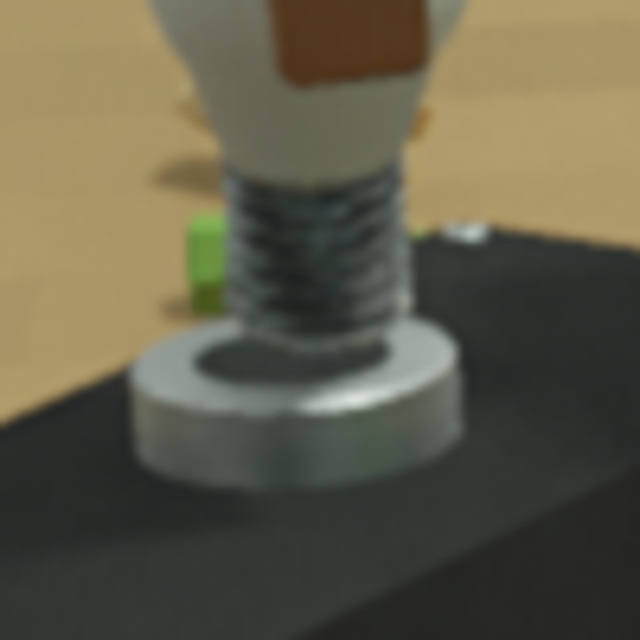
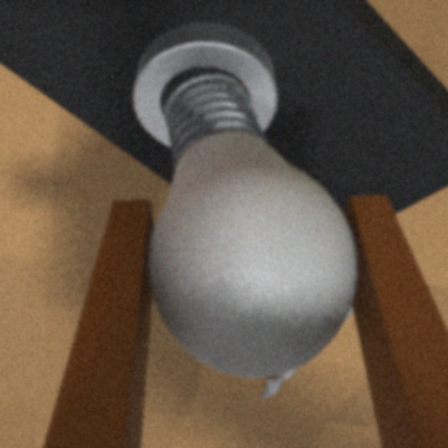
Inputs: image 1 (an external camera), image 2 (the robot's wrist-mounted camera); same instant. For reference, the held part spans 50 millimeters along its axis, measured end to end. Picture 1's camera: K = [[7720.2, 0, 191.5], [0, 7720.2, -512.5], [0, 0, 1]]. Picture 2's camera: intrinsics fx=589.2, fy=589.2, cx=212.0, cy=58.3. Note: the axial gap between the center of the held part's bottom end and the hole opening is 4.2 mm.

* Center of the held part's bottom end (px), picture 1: (318, 310)
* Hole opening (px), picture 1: (292, 357)
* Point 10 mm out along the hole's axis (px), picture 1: (285, 250)
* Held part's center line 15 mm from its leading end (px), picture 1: (313, 160)
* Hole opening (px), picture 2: (205, 103)
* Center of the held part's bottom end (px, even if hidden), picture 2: (206, 107)
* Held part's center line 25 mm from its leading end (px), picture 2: (235, 205)
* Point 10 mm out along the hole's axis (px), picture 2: (204, 137)
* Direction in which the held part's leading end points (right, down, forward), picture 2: [-0.19, -0.56, 0.81]
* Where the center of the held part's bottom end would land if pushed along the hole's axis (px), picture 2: (207, 93)
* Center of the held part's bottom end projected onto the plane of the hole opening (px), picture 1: (321, 355)
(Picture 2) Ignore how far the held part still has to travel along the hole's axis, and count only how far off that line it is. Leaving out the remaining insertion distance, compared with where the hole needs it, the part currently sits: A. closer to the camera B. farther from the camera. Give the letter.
A
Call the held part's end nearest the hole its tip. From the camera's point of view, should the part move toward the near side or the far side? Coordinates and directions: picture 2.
Toward the far side.
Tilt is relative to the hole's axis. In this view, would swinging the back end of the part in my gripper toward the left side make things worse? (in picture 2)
No
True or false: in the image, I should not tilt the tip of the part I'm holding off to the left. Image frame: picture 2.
True
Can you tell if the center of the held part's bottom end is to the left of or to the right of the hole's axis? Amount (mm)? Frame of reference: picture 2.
0.3 mm right
